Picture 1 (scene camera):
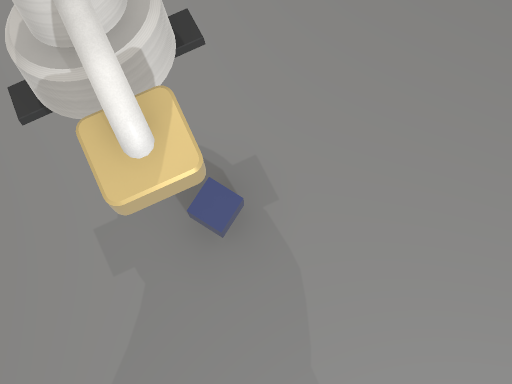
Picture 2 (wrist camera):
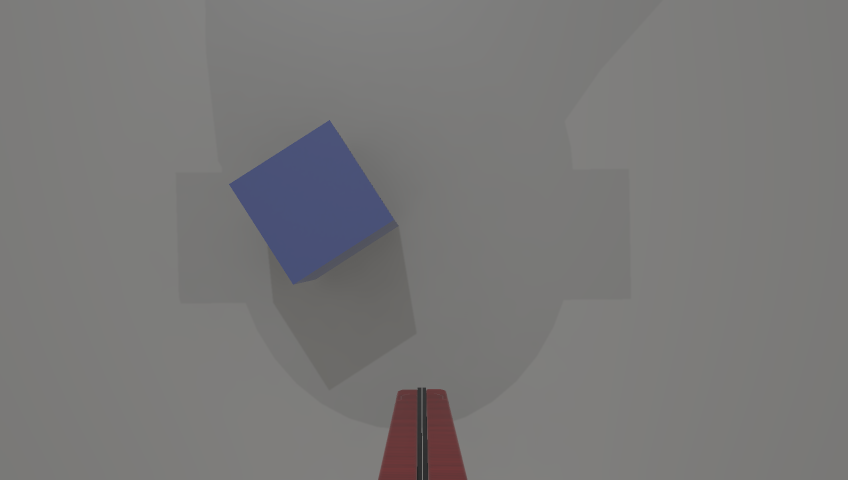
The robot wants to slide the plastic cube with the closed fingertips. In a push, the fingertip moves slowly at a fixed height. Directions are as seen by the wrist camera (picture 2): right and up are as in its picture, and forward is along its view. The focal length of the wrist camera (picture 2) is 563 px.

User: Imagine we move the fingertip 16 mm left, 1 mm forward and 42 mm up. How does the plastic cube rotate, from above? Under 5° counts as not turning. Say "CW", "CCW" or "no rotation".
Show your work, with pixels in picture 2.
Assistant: The push goes from (421, 397) to (349, 205).
In picture 2, it goes mostly up.
The center of mass is at (321, 207).
The push's line passes right of the center of mass.
Pushing up, right of the center of mass, turns it counterclockwise.
Answer: CCW
